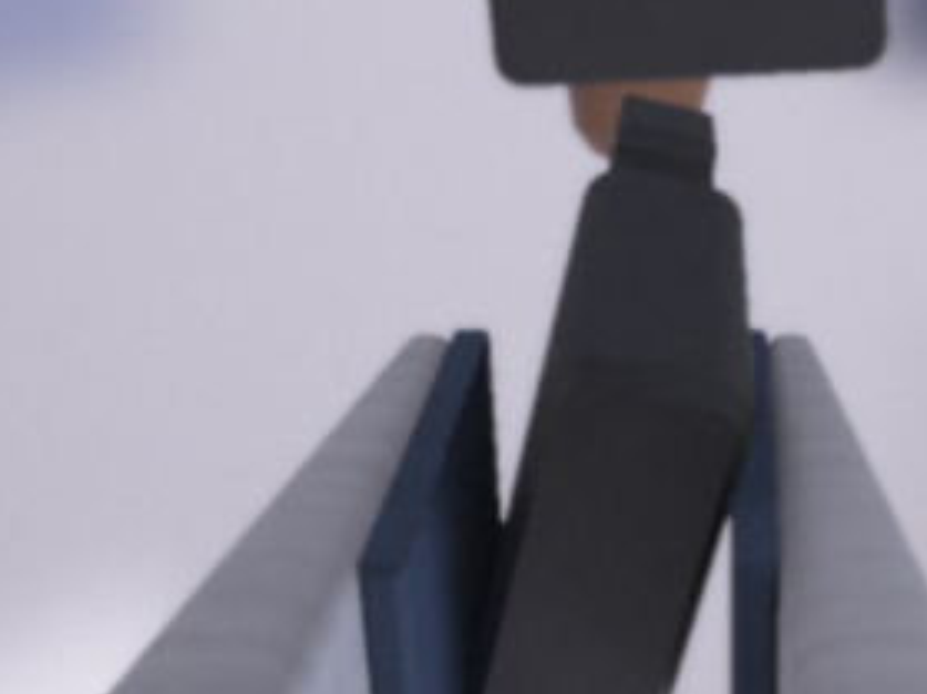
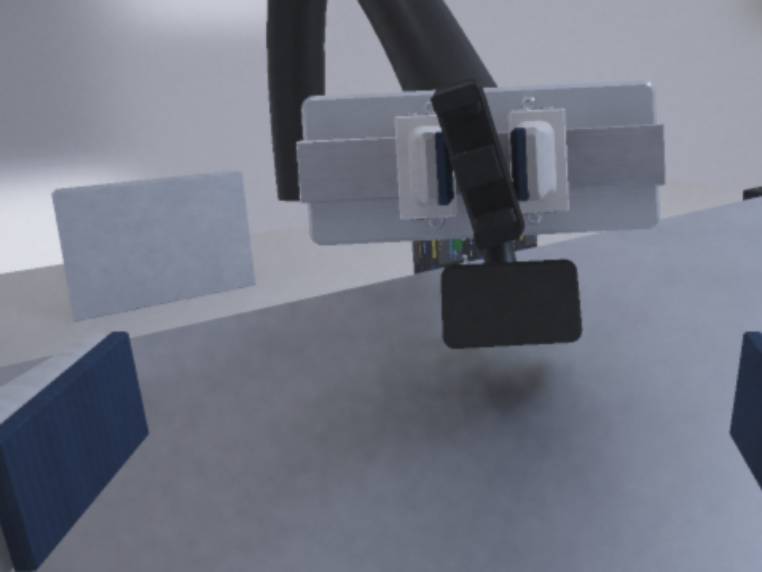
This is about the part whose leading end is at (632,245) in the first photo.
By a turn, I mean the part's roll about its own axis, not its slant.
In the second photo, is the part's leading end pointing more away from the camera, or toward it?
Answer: Toward
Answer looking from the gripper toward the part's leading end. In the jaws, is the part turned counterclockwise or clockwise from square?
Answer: Clockwise
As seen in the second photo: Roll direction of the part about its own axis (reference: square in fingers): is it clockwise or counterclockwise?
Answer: Counterclockwise
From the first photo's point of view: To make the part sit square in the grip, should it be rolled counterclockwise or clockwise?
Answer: Counterclockwise
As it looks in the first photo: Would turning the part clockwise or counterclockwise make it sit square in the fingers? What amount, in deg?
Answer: Counterclockwise, 14°
